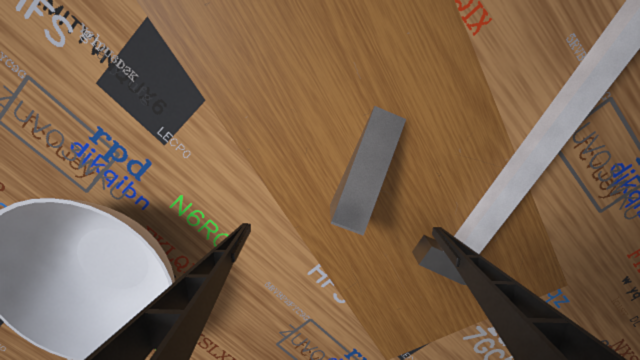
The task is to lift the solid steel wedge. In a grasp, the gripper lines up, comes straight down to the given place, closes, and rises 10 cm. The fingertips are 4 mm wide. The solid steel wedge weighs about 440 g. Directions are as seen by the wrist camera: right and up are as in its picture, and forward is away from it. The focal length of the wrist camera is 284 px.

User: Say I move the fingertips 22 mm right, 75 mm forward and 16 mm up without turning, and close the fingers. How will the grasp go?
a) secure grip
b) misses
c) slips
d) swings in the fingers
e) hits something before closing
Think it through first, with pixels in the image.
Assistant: Open fingertips: (301, 191) and (422, 193)
Their height above the table: 33 mm
Way in: clear.
Between the pads: nothing. They close 4 mm short of it.
Answer: b

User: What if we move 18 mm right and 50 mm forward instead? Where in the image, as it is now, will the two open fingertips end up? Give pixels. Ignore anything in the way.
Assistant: (294, 215) and (430, 217)

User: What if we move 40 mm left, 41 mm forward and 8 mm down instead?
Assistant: (206, 228) and (347, 231)

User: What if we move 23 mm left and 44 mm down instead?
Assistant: (208, 311) and (388, 315)

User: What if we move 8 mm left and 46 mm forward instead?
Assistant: (255, 215) and (393, 218)
